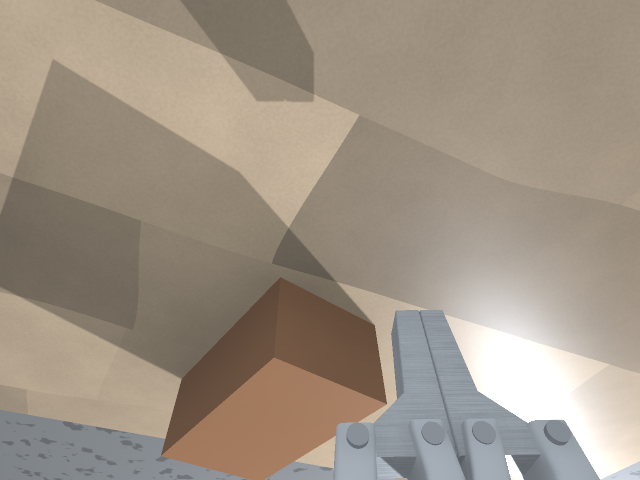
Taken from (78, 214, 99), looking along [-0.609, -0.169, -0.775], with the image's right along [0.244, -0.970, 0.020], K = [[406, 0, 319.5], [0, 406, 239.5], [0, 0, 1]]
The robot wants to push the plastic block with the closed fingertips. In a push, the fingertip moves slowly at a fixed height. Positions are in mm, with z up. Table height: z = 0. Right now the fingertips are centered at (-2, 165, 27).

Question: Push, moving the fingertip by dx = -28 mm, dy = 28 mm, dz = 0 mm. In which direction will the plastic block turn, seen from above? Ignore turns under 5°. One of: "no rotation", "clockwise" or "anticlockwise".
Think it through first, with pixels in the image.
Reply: The push goes from (416, 322) to (297, 367).
In the image, it goes mostly left.
The center of mass is at (269, 389). Projected to the push's height, it's at (266, 417).
The push's line passes above the center of mass.
Pushing left, above the center of mass, turns it counterclockwise.
Answer: anticlockwise
